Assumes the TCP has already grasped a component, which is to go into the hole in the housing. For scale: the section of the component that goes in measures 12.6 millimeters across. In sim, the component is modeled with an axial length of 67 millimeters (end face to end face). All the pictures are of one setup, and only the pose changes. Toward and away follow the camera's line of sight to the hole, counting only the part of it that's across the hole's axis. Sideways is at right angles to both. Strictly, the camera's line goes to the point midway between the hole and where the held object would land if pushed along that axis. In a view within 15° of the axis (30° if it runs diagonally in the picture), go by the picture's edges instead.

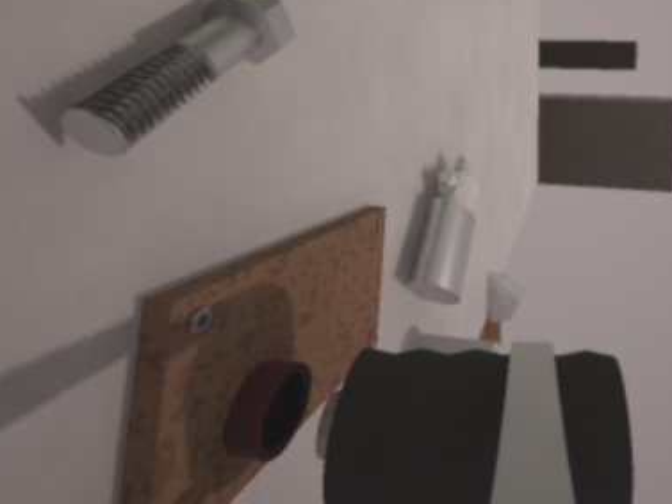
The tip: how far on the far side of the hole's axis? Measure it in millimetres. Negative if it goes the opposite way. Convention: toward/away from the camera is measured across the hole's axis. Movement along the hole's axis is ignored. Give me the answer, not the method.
2
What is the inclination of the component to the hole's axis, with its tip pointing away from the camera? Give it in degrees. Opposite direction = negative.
-6
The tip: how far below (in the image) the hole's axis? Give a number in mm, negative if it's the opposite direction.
1
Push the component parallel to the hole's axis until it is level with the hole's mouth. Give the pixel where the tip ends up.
[288, 417]
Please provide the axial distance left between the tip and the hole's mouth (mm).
10 mm

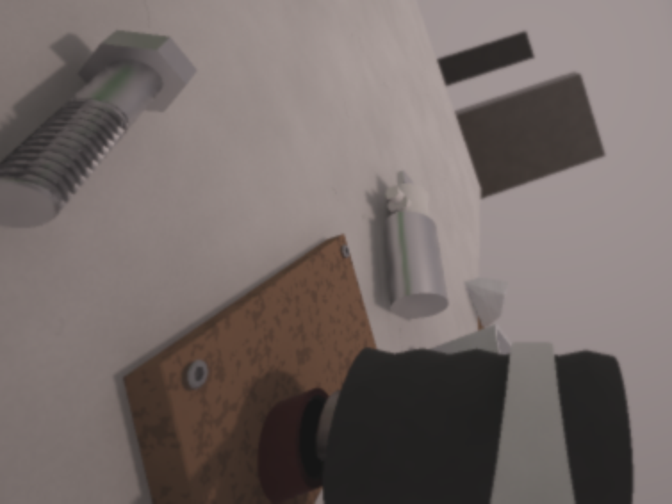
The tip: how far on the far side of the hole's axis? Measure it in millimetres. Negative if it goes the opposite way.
1
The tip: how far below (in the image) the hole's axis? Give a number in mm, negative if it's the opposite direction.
-1
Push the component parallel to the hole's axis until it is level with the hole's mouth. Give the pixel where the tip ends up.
[319, 427]
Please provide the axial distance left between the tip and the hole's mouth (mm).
2 mm

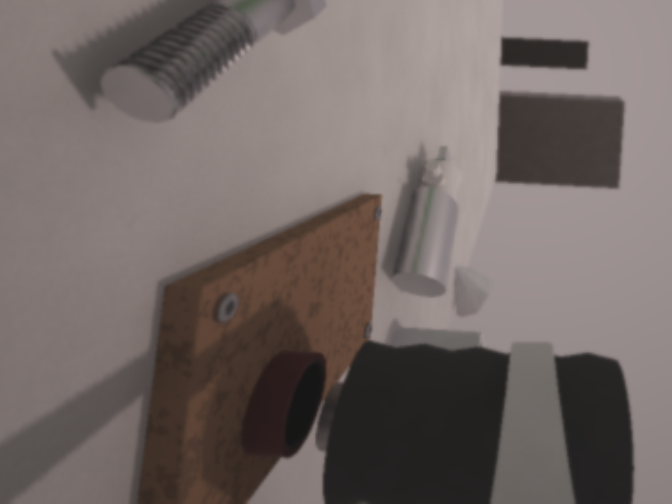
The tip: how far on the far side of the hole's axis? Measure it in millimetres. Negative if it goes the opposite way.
8
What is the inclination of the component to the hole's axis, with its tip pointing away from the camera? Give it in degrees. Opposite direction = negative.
-2
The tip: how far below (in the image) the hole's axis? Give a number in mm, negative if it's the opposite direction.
2
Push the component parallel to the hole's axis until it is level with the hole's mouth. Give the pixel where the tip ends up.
[316, 414]
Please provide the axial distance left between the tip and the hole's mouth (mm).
3 mm

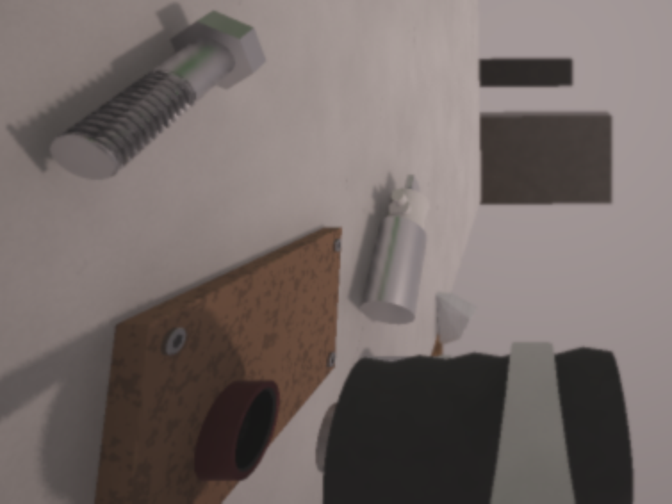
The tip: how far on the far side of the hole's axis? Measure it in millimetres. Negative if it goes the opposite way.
-2
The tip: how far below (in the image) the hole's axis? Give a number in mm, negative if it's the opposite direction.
2
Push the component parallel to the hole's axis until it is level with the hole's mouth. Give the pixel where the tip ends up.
[249, 436]
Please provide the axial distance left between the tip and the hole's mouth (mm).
18 mm

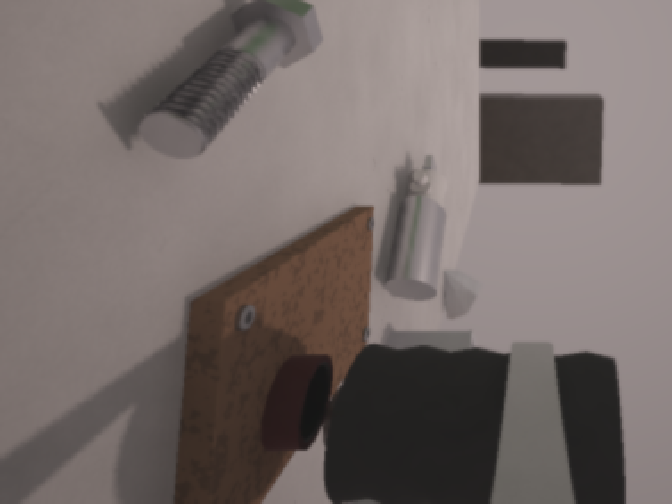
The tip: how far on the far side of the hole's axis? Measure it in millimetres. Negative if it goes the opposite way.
2
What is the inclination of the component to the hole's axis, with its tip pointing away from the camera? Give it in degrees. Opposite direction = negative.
7
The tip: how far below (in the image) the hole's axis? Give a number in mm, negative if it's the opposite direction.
3
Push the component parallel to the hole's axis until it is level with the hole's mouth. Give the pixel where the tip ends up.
[316, 415]
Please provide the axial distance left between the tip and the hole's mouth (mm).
5 mm

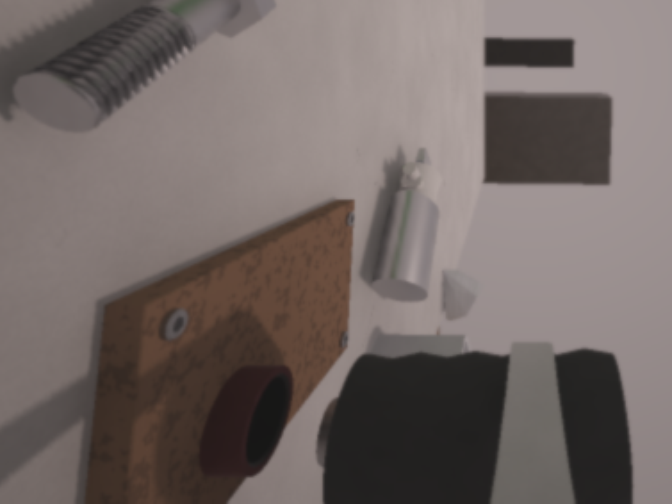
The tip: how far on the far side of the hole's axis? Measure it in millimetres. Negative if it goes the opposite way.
13
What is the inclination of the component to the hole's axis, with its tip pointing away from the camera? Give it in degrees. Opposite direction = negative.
2
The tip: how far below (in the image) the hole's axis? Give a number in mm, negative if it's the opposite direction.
2
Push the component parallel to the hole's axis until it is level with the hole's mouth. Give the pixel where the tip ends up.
[291, 430]
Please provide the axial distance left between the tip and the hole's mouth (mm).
9 mm

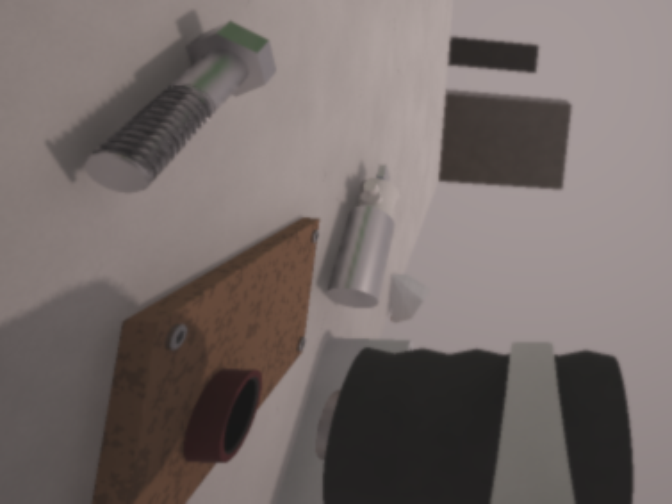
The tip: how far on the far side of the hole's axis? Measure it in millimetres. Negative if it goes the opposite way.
-14
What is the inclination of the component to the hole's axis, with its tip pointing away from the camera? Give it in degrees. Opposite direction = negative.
7
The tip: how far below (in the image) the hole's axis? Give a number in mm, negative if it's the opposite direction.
2
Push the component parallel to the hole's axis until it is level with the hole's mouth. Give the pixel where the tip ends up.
[216, 421]
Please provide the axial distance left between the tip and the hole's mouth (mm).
25 mm

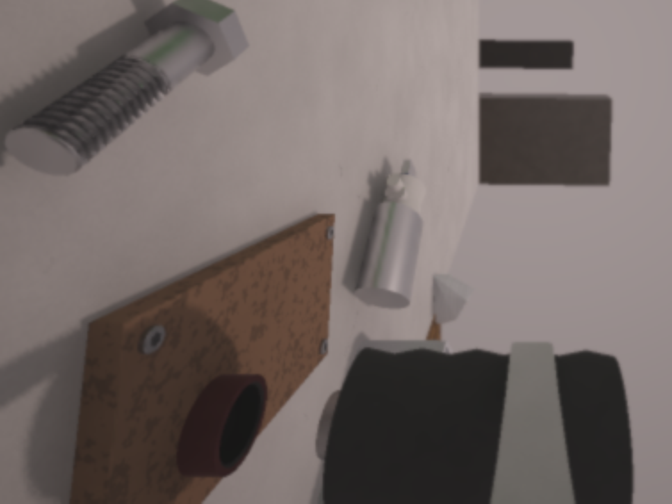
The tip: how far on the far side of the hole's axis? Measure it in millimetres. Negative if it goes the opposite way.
0
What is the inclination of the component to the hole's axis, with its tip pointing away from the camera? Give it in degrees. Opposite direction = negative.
0
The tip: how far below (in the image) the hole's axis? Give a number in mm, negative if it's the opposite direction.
0
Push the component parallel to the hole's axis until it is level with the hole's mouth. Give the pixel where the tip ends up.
[243, 422]
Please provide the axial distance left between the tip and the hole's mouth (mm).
20 mm
